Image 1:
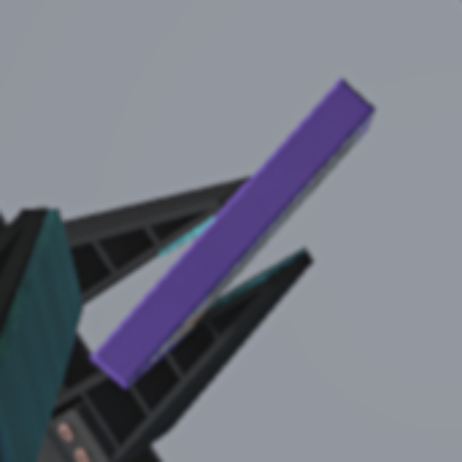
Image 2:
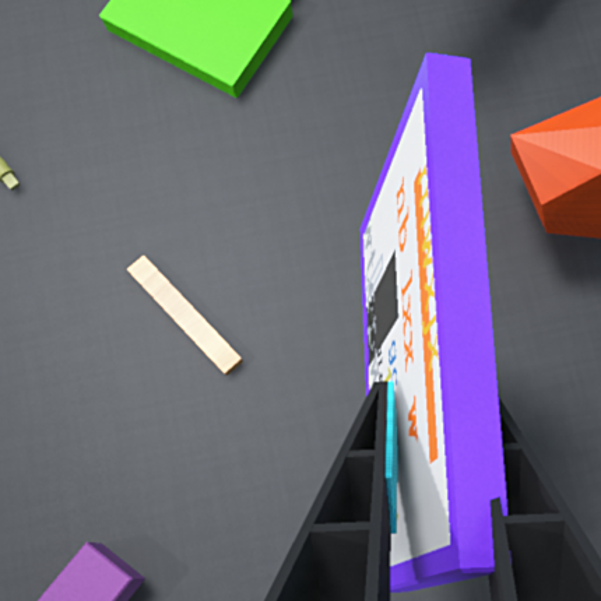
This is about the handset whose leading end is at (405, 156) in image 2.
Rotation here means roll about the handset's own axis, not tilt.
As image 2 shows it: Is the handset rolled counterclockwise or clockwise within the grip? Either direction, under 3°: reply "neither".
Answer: Clockwise

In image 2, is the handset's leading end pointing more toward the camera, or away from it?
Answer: Away

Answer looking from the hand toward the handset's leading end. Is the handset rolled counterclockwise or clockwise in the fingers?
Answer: Clockwise
